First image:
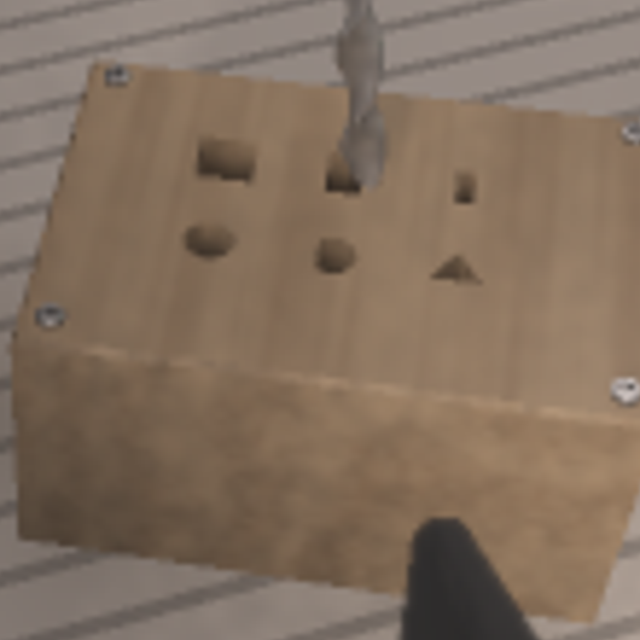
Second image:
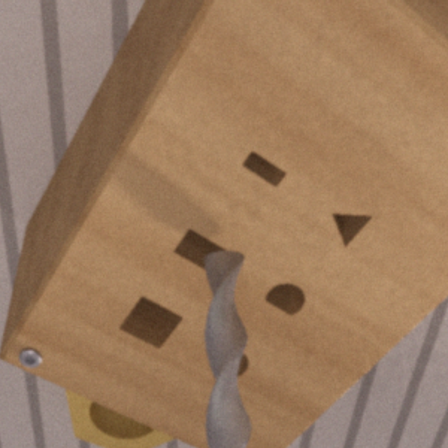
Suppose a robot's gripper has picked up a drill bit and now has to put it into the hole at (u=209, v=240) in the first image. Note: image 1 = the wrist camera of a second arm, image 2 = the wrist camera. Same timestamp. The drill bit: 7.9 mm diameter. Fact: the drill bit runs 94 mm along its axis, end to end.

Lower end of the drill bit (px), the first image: (363, 173)
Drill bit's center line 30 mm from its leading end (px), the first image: (357, 36)
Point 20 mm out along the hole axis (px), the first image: (215, 146)
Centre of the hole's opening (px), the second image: (229, 363)
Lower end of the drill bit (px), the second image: (224, 257)
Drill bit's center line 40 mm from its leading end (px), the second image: (228, 430)
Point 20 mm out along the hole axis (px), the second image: (230, 429)
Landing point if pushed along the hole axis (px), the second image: (224, 248)
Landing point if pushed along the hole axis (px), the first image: (361, 187)
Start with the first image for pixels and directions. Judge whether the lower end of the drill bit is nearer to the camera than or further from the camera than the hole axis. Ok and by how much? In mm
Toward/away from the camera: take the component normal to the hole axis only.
Further, 15.9 mm
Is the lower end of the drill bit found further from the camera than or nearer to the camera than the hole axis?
Further
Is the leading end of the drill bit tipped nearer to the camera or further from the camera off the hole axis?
Further
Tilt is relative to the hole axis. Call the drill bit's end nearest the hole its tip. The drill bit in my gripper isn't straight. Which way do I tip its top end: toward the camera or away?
Away from the camera.
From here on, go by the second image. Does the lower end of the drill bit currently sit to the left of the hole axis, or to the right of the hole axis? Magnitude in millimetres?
Left, 0.7 mm
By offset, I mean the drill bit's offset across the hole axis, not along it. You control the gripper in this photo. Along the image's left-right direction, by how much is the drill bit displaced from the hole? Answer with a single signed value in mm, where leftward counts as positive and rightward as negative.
+0.7 mm
